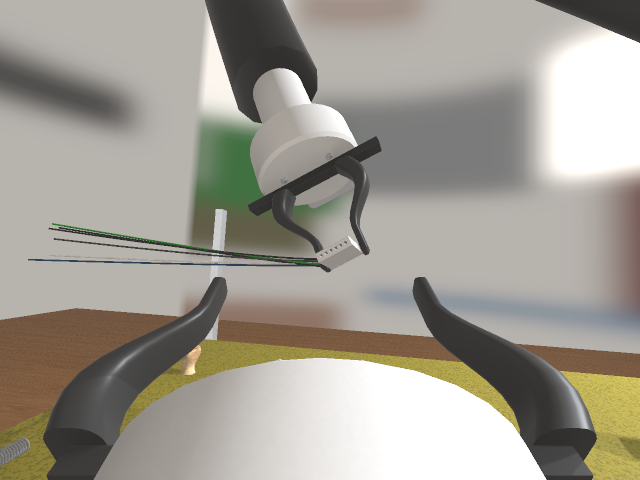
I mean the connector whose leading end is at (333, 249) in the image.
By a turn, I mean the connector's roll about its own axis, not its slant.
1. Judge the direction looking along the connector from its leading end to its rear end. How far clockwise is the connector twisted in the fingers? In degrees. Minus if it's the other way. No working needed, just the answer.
-2
